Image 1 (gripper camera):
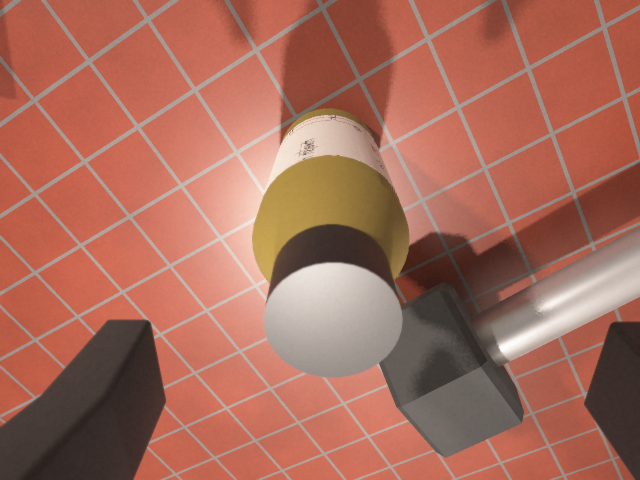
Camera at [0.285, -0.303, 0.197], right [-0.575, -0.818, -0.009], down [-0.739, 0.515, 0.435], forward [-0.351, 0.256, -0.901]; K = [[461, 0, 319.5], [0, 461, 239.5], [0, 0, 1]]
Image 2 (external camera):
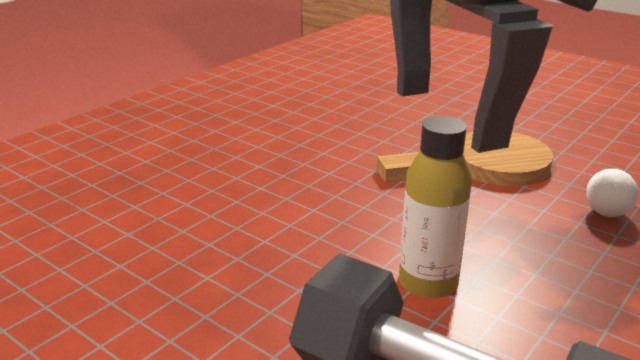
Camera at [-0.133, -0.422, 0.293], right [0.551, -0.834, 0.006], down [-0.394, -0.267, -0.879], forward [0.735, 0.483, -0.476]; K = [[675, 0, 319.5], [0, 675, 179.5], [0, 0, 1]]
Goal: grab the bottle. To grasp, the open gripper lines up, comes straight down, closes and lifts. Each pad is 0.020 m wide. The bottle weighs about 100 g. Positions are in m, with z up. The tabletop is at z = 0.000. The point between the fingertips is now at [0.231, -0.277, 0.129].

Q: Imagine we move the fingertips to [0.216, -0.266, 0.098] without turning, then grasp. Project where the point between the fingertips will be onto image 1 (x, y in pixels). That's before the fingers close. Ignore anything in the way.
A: [358, 340]

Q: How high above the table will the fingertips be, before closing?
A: 0.098 m

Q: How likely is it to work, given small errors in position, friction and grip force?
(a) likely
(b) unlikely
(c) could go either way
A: b

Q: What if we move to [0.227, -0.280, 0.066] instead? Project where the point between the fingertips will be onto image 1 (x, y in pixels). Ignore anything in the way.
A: [370, 232]

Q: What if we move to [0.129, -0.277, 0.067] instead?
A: [500, 425]

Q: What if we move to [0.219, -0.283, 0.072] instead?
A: [393, 255]
